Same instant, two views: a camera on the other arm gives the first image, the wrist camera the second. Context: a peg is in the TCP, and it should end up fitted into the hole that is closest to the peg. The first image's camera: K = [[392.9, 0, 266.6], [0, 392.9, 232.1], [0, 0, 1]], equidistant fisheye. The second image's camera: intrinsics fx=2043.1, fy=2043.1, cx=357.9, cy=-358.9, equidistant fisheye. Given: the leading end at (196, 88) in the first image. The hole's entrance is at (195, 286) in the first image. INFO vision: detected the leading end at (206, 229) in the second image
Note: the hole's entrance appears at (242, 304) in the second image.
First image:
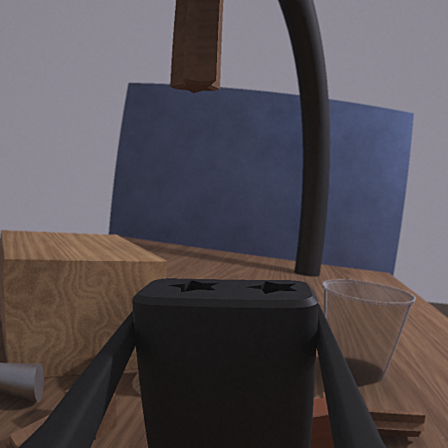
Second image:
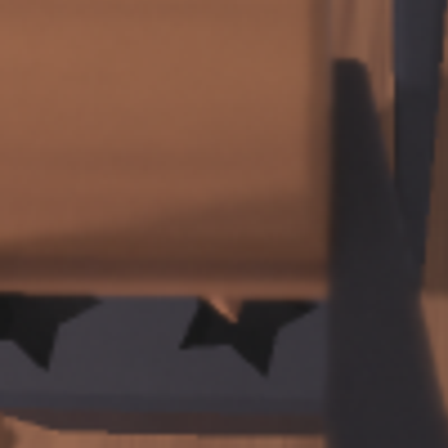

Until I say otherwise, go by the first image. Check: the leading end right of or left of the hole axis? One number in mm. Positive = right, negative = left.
0.0
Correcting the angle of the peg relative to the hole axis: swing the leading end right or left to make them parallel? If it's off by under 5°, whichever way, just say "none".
none
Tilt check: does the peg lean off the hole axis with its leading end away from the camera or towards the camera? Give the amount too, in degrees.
0°
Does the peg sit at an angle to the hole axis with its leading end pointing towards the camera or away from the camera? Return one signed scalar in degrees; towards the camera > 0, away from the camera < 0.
0
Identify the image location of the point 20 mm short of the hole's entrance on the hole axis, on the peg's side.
(194, 222)
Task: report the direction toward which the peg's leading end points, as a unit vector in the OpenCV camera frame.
[-0.01, 1.00, 0.10]
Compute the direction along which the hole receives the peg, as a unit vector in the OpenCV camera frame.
[-0.01, 1.00, 0.09]
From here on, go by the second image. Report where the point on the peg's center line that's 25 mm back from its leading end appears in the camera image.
(182, 179)
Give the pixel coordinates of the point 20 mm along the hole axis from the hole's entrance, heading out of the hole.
(233, 285)
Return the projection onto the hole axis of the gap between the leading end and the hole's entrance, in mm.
61.7
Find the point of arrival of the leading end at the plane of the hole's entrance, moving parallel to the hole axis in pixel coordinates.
(242, 304)
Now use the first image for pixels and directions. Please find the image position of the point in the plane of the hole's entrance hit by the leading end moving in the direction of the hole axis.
(195, 286)
